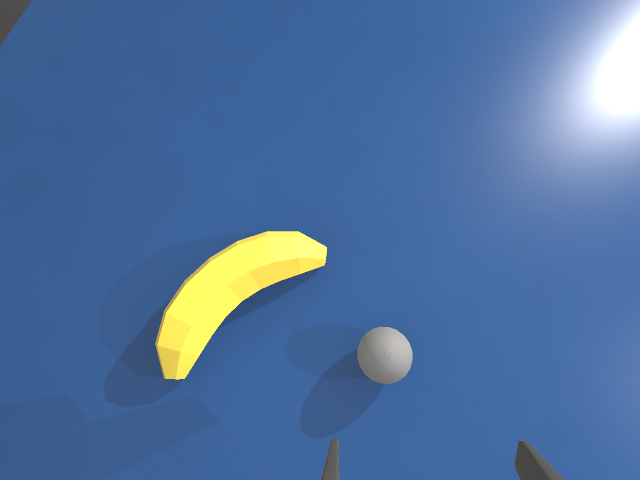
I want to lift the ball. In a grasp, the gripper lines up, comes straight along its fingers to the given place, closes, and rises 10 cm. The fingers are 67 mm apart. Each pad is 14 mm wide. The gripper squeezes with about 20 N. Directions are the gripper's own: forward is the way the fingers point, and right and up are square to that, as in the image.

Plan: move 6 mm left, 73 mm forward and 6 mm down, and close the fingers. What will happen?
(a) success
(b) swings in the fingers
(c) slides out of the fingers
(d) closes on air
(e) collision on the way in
a

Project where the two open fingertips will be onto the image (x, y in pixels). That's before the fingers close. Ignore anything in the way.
[325, 354] and [443, 355]
